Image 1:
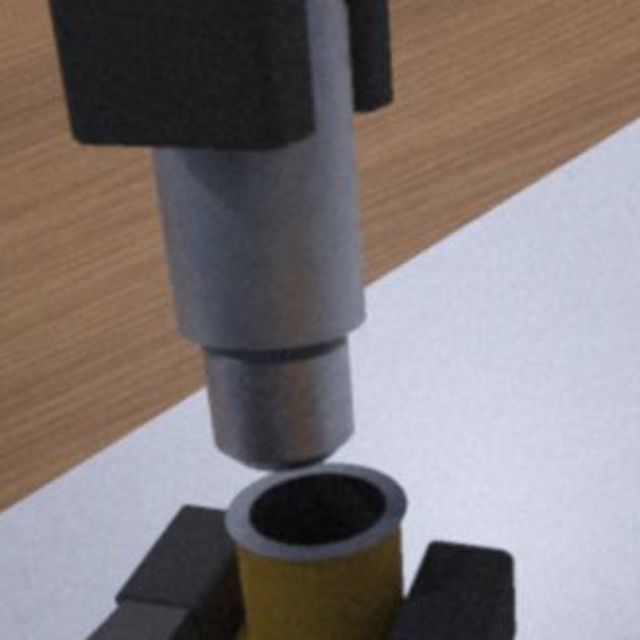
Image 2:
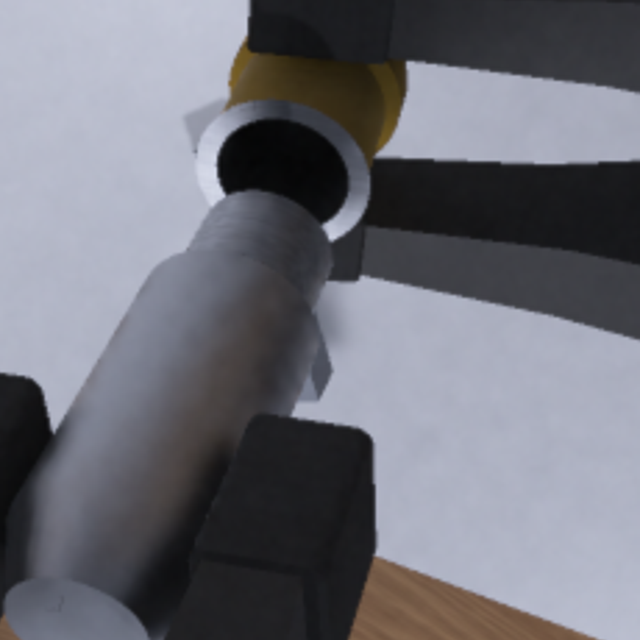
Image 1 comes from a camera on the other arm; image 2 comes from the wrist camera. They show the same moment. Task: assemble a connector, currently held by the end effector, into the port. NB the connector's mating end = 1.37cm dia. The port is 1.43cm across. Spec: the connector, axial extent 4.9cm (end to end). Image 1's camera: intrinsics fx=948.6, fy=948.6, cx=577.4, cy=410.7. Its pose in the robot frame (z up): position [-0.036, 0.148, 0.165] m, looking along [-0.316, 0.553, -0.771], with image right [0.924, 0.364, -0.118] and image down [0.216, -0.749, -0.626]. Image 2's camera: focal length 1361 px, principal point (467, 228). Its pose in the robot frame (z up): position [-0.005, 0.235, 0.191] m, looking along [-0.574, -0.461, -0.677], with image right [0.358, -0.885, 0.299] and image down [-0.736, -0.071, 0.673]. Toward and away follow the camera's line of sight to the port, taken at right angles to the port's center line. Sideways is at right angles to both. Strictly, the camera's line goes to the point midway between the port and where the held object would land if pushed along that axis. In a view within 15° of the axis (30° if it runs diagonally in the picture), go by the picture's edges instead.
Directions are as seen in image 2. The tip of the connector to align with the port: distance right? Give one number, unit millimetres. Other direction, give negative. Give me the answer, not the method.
-1
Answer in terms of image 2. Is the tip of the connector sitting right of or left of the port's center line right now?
Right
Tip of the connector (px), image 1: (287, 451)
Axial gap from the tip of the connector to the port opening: 7 mm
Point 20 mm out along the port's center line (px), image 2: (235, 292)
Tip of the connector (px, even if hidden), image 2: (273, 234)
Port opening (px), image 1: (318, 507)
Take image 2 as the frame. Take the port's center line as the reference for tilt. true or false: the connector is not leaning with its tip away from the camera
true
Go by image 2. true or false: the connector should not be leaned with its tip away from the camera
false
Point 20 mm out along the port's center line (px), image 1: (303, 333)
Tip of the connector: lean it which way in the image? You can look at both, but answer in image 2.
Left
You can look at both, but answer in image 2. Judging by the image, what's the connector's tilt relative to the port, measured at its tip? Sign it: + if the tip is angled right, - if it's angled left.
3.5°
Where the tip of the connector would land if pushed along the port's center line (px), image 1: (293, 508)
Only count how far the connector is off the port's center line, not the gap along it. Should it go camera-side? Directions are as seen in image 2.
Yes.
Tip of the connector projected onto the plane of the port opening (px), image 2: (288, 196)
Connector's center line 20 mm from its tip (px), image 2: (208, 365)
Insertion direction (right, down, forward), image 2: [0.11, -0.58, 0.81]
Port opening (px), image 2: (282, 176)
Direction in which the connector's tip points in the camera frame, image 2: [0.19, -0.59, 0.78]
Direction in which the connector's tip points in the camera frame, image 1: [-0.02, 0.92, 0.39]
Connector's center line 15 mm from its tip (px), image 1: (272, 310)
